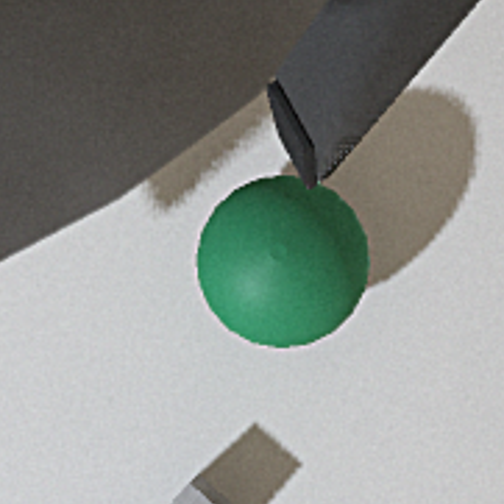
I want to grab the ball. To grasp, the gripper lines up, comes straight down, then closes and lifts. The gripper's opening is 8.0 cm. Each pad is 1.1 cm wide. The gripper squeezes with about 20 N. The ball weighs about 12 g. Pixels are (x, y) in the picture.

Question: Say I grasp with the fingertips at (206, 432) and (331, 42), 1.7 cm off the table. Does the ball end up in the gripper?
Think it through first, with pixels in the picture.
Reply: Way in: clear.
The fingers overlap it by 1.6 cm from their tips.
Width at the pads: 3.3 cm
Once gripped, the pads press on it about 10° from head-on.
Weight: about 12 g
Center of mass: (283, 261), 0.4 cm horizontally from the middle of where it's gripped
The pads can hold that.
Answer: Yes
